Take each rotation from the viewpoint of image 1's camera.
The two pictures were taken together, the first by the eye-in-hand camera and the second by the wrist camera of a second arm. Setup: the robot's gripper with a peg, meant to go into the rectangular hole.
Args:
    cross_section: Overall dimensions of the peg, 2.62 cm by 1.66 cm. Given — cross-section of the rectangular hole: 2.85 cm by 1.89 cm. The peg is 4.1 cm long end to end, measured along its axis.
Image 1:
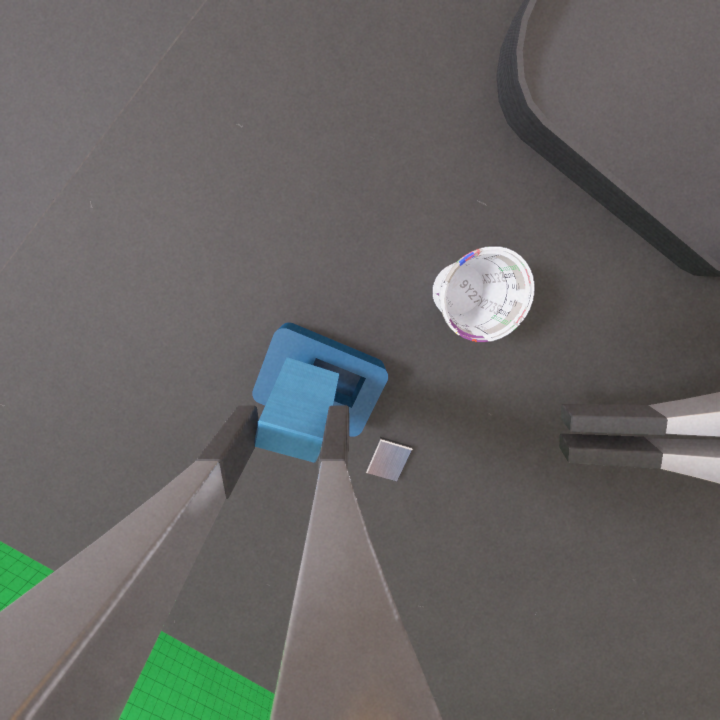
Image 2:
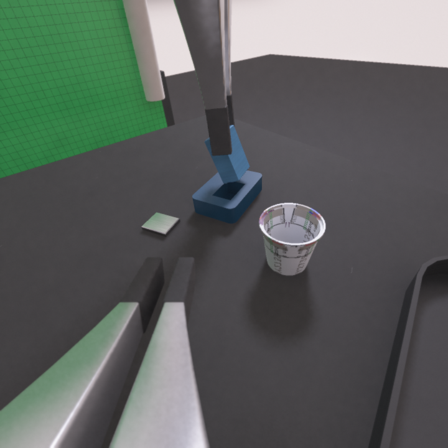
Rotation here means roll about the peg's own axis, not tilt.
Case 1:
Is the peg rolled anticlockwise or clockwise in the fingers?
Clockwise
